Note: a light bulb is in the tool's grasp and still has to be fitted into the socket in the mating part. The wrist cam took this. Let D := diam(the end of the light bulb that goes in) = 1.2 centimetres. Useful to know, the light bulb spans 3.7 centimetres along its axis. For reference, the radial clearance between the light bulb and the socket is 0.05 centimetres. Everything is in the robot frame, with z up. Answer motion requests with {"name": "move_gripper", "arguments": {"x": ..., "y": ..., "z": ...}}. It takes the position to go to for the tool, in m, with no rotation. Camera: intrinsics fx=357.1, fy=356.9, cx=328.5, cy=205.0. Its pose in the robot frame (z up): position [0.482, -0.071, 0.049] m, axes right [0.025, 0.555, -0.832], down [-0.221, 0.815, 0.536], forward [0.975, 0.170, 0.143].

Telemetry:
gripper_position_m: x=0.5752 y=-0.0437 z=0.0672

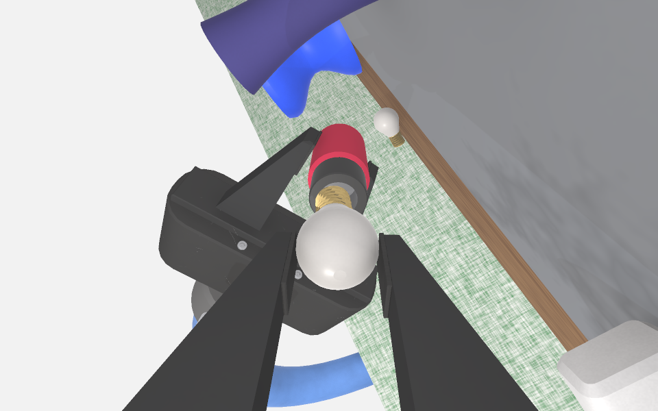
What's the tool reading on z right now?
0.0672
